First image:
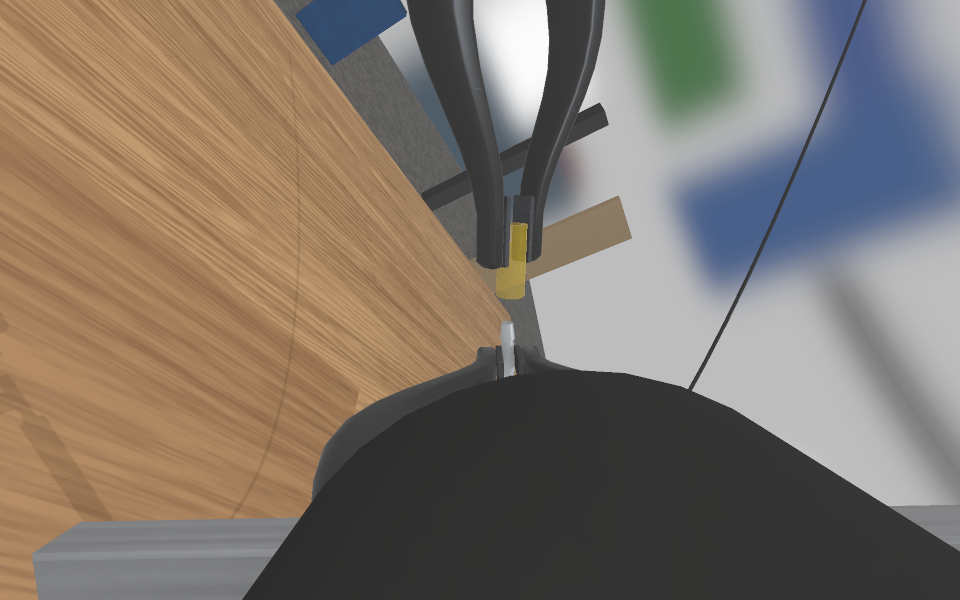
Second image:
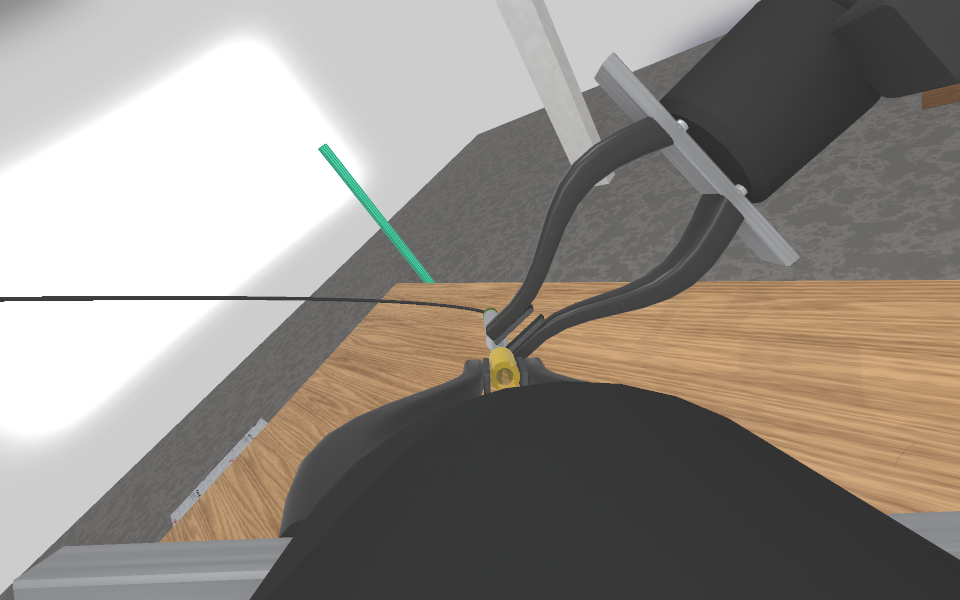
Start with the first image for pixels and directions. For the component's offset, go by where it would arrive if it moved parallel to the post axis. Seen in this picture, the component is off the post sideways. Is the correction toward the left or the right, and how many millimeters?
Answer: Toward the left, 1 mm
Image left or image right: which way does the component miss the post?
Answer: Image right
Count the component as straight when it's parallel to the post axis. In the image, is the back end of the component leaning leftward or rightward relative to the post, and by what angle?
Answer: Rightward, 2°
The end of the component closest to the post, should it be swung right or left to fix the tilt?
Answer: It should be swung right.
